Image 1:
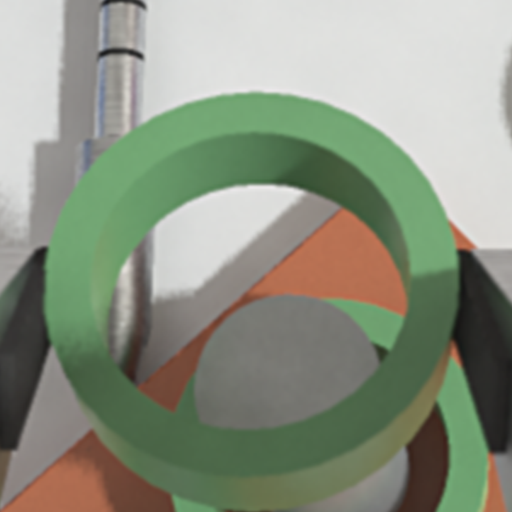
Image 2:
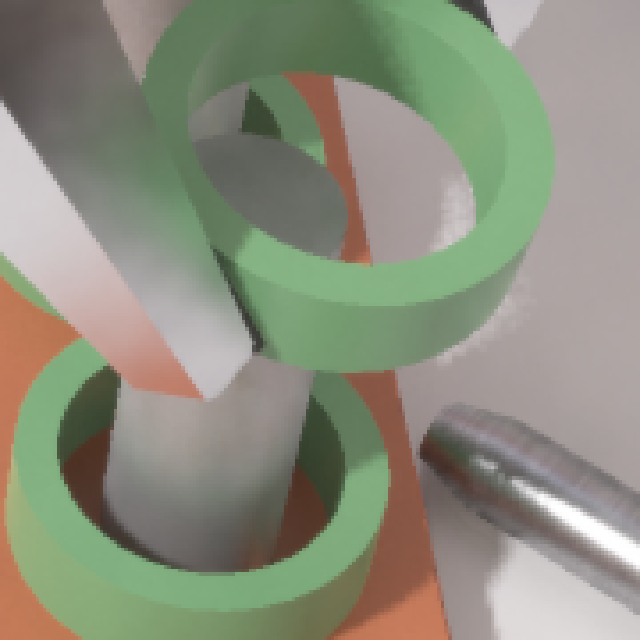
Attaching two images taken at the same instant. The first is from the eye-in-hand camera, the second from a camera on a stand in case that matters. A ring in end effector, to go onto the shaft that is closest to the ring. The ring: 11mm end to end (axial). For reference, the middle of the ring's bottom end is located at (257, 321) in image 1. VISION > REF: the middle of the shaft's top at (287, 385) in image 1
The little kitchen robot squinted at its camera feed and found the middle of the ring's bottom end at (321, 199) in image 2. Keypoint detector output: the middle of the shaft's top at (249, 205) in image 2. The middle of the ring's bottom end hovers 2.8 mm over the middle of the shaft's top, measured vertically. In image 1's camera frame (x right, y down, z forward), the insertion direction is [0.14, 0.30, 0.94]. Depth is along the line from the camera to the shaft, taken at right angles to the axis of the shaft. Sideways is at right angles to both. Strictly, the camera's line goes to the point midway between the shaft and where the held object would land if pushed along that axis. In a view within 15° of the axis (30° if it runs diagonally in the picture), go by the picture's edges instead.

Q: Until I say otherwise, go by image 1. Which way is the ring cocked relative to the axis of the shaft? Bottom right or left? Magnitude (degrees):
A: 7° left
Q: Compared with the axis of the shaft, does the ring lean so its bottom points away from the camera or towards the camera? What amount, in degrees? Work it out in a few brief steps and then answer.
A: Bottom at (257, 321)
10 mm back along its center line: (250, 280)
If it were straight, that would be at (242, 293)
The difference has a component of 7.7 px away from the camera
At about 10.62 px/mm, that's 7.7 / 10.62 = 0.7 mm
Its back end leans asin(0.7 / 10) = 4° that way, so its bottom points towards the camera
So: 4° towards
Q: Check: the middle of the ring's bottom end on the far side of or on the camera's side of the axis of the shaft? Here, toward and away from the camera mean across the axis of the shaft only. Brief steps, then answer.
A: Image 1: bottom at (257, 321), shaft at (287, 385)
Image 2: bottom at (321, 199), shaft at (249, 205)
Let g be the gap along the axis, d the offset away from image 1's camera, and s the offset to the right in image 1
s ≈ 0.5 mm
In image 1 it looks 6.8 mm out along the axis: 0.24 g + 0.97 d - 0.01 s = 6.8
In image 2 it looks 1.8 mm out along the axis: 0.68 g + 0.03 d - 0.73 s = 1.8
Solving: g = 2.9 mm, d = 6.3 mm
So: far side
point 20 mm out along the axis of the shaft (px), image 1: (259, 335)
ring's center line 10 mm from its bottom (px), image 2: (344, 136)
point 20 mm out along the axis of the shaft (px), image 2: (278, 53)
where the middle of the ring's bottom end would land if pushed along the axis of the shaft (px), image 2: (317, 219)
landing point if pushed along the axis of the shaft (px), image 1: (261, 328)
